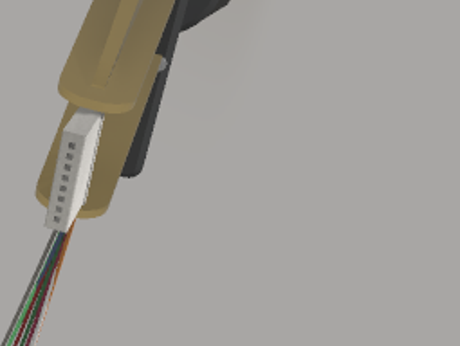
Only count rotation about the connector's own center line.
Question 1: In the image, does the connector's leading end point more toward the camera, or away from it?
Toward
